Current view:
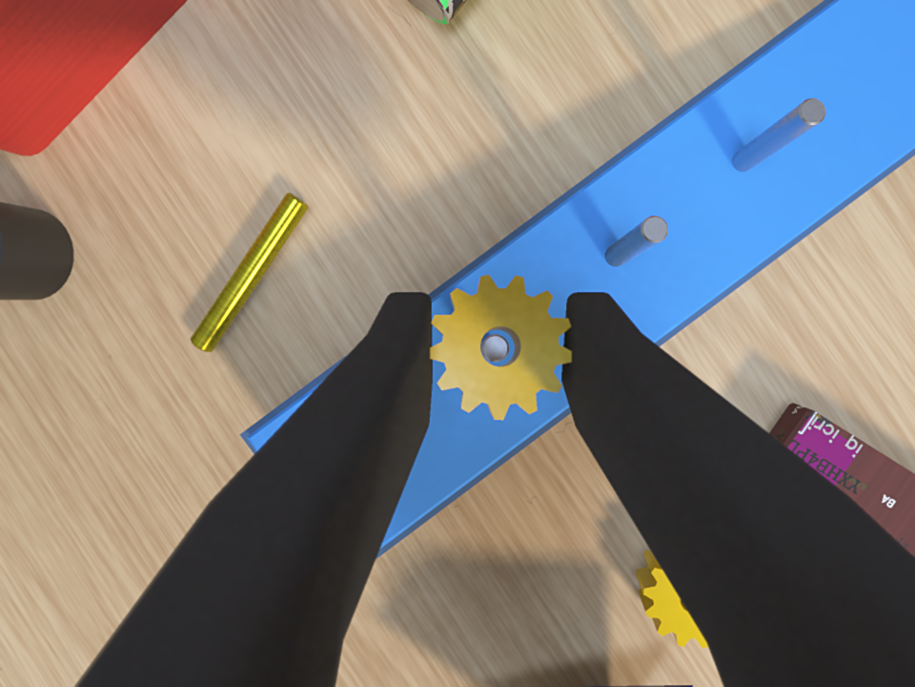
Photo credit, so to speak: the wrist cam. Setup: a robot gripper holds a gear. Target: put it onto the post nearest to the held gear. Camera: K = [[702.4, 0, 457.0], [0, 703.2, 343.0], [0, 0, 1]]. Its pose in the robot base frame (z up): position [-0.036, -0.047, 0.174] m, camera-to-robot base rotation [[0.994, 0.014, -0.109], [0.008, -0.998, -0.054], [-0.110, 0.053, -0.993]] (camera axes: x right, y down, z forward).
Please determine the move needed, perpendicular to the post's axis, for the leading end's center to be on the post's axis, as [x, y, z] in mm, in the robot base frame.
[-0.1, 0.0, 0.0]
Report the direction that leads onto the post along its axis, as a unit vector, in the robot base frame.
[-0.11, -0.08, -0.99]
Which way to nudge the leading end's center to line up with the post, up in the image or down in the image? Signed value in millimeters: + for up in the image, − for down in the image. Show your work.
Leading end at [496, 347], post at [495, 348]
Gap along the axis ≈ 2.3 mm
Pushed straight on, it lands at [495, 348]
Its miss has a component of 0.0 px down in the image
Scale that way ≈ 4.75 px/mm
Offset = 0.0 / 4.75 = 0.0 mm
=> 0.0
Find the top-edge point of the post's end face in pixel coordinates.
[495, 336]
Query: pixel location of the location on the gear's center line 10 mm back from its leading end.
[499, 347]
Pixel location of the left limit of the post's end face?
[483, 348]
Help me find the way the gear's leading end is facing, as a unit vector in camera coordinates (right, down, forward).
[0.00, 0.02, 1.00]
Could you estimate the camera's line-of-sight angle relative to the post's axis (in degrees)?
3
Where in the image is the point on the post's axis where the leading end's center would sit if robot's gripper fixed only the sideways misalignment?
[495, 347]
